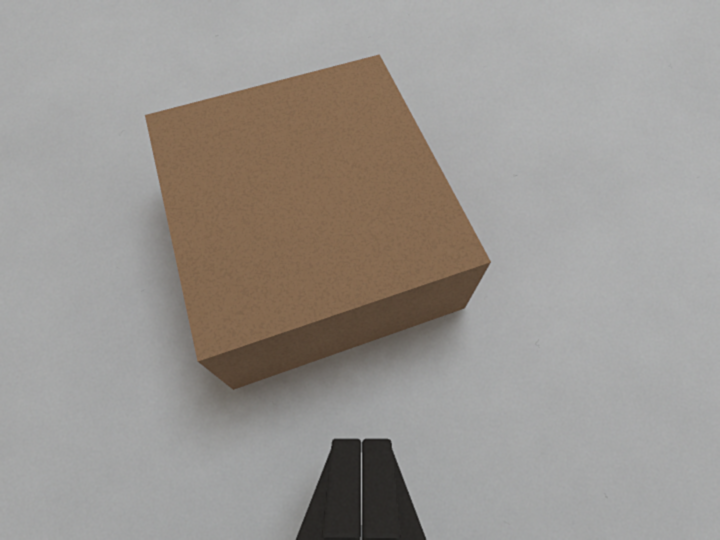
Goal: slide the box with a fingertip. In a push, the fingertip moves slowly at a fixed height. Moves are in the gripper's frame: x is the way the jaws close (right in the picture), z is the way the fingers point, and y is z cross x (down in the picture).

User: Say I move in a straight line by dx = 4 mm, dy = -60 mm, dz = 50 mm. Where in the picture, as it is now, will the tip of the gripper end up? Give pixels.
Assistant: [374, 198]

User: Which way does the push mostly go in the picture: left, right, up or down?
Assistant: up

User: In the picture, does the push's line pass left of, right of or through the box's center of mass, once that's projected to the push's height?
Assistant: Right of it

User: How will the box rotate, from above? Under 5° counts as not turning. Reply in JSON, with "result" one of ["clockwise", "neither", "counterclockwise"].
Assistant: {"result": "counterclockwise"}
